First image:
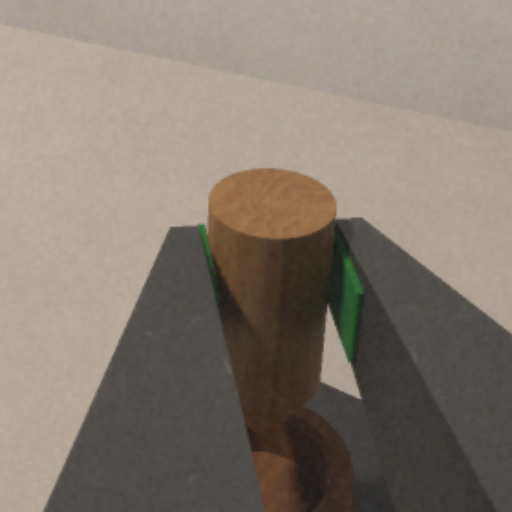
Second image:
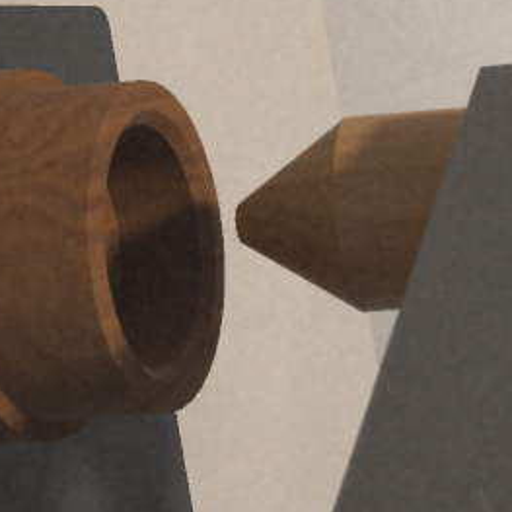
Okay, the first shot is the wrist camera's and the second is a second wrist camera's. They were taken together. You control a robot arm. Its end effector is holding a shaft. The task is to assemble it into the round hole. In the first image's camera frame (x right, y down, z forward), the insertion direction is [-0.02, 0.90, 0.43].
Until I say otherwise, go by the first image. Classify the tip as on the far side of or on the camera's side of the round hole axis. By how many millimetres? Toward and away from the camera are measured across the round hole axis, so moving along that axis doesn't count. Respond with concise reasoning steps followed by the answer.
The first image: tip at (259, 423), round hole at (259, 463)
The second image: tip at (241, 223), round hole at (167, 246)
Let g be the gap along the axis, d the offset away from the first image's camera, and s the offset to the right in the first image
s ≈ -0.4 mm
In the first image it looks 6.7 mm out along the axis: 0.67 g + 0.74 d = 6.7
In the second image it looks 7.5 mm out along the axis: 0.93 g + 0.29 d + 0.24 s = 7.5
Solving: g = 7.4 mm, d = 2.3 mm
Answer: far side, 2.3 mm
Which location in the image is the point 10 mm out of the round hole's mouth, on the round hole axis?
(261, 422)
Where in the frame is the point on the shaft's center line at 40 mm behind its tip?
(270, 238)
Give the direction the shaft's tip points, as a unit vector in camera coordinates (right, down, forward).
[-0.02, 0.90, 0.43]
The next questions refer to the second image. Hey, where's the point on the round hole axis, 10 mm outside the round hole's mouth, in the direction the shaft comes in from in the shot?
(263, 238)
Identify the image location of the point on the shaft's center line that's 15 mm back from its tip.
(384, 212)
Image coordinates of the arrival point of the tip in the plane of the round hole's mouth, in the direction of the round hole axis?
(171, 228)
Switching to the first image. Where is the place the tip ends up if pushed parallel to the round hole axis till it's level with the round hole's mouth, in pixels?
(257, 453)
